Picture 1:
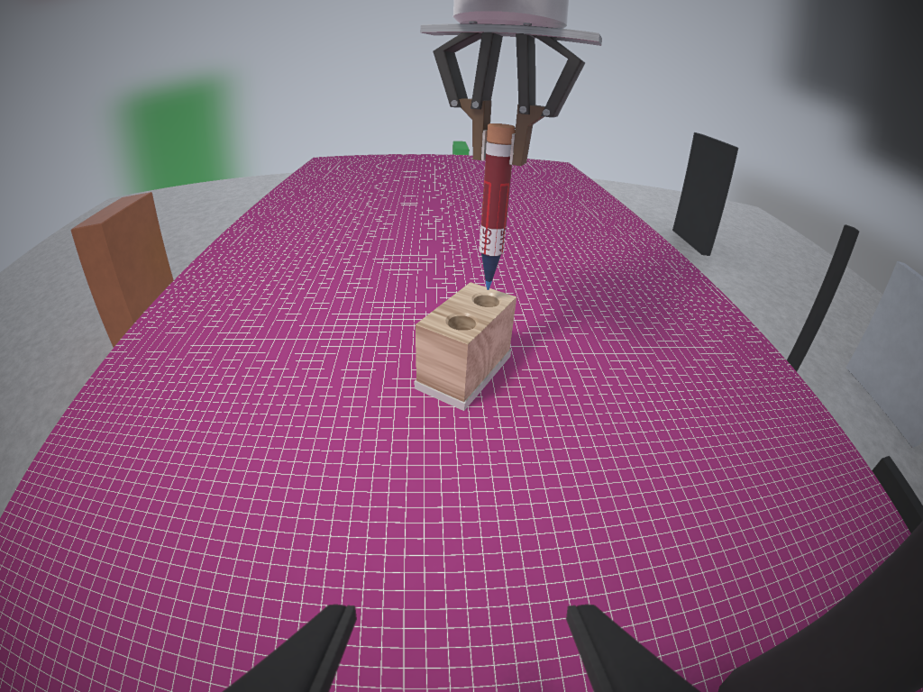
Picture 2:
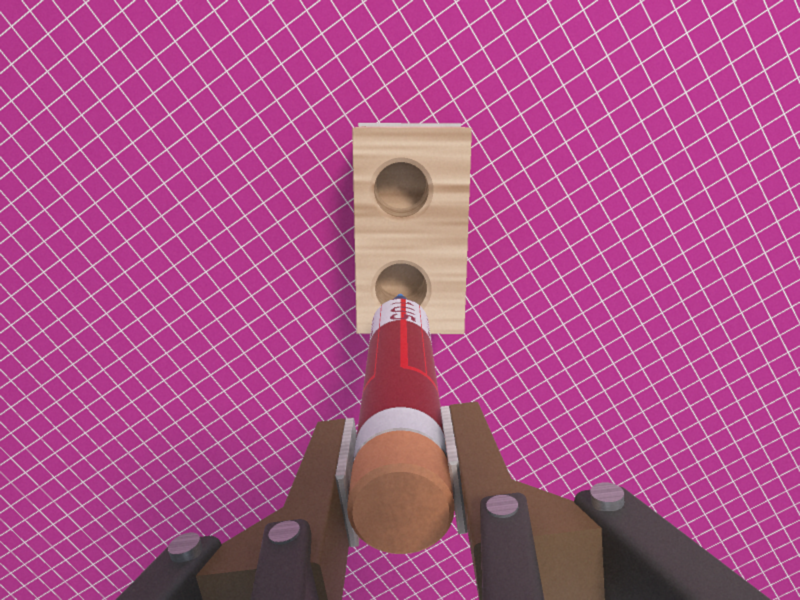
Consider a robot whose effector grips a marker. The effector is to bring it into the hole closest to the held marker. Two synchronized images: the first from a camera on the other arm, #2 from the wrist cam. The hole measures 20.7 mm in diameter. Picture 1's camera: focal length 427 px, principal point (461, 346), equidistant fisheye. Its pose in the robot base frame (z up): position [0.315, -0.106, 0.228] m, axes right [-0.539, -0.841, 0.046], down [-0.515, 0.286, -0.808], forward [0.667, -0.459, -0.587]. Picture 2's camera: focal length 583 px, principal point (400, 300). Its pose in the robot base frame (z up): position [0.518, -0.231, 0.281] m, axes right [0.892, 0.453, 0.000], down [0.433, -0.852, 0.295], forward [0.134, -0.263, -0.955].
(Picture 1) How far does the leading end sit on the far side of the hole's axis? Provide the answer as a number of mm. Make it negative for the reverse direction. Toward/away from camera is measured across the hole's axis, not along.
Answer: -0.3
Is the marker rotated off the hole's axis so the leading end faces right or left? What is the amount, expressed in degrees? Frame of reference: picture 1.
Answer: Left, 0.1°
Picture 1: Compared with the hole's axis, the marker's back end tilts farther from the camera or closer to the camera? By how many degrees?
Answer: Farther, 0.2°
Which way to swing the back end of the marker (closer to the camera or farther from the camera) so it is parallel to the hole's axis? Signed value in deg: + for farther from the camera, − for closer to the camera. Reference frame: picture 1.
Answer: -0.2
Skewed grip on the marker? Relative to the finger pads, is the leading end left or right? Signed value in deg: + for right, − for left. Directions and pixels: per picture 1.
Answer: 0.0
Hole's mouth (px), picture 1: (486, 299)
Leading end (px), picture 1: (487, 289)
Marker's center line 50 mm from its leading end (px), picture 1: (493, 229)
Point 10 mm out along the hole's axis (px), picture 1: (487, 288)
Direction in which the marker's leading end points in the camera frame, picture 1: [-0.05, 0.81, 0.58]
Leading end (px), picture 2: (400, 296)
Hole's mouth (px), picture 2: (401, 289)
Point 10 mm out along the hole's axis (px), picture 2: (401, 297)
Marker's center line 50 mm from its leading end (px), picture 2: (400, 345)
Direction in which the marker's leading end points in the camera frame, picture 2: [0.00, -0.30, 0.95]
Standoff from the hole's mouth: 9.2 mm
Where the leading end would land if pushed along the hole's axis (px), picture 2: (400, 289)
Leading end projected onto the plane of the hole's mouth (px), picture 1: (487, 299)
